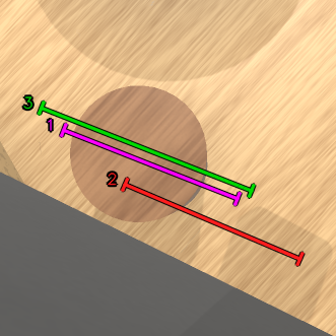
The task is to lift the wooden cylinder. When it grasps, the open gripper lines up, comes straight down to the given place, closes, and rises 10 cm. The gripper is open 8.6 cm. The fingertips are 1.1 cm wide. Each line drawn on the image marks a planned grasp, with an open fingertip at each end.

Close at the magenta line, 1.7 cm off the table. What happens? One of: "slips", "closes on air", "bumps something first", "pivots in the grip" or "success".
success
